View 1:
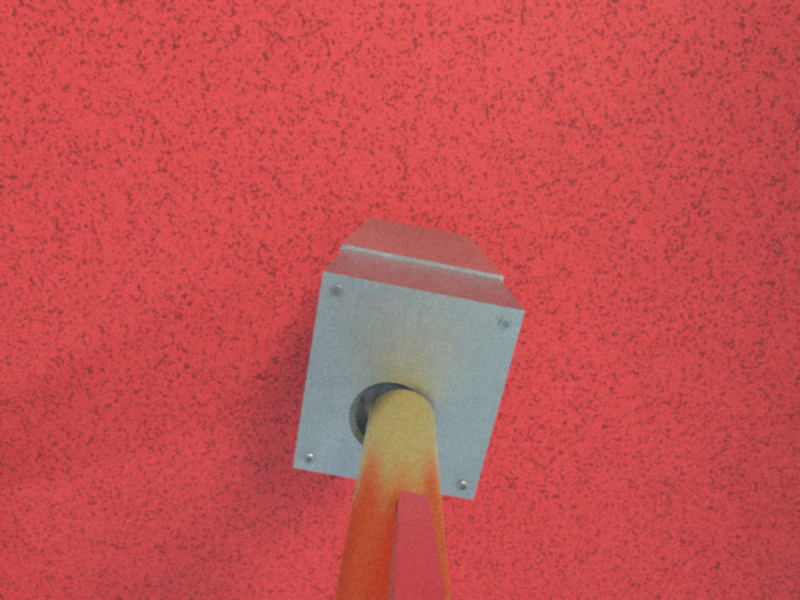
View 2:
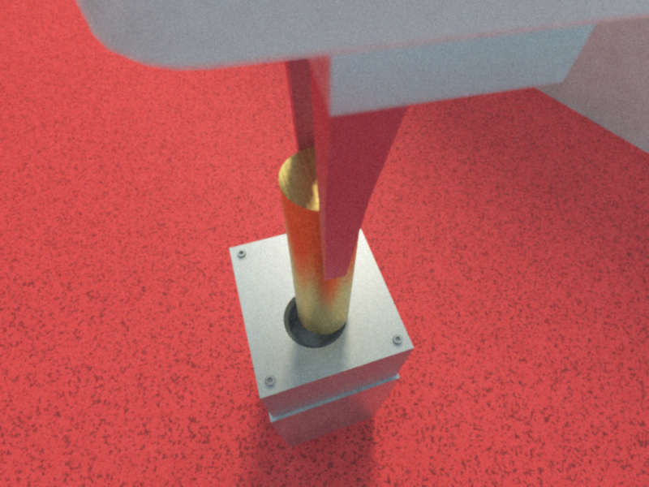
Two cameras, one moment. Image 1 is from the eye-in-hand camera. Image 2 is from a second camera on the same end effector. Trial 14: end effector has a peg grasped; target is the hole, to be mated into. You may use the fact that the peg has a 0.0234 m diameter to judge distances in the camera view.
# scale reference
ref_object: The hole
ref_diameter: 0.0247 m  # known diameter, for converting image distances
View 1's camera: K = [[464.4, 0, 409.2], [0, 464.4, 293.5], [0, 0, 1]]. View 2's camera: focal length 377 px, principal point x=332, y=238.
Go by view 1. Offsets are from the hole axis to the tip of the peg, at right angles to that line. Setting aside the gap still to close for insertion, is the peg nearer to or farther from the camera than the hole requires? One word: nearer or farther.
nearer
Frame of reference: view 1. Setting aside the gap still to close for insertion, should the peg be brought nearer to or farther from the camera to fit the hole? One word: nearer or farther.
farther
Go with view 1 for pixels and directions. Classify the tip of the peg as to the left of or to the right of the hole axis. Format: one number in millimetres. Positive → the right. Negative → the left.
+4.6
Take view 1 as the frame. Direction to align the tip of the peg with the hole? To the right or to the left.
Left
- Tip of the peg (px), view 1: x=401, y=419
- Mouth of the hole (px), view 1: x=388, y=419
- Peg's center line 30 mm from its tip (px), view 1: x=398, y=472
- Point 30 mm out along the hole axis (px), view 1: x=383, y=471
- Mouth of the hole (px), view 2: x=315, y=317
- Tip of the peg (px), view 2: x=323, y=309
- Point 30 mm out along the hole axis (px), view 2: x=313, y=287
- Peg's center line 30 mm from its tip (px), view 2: x=323, y=278
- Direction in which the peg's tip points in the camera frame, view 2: [-0.02, 0.56, 0.83]
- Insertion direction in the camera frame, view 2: [-0.02, 0.56, 0.83]
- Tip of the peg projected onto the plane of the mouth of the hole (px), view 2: x=323, y=311
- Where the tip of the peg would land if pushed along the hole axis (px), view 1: x=401, y=417
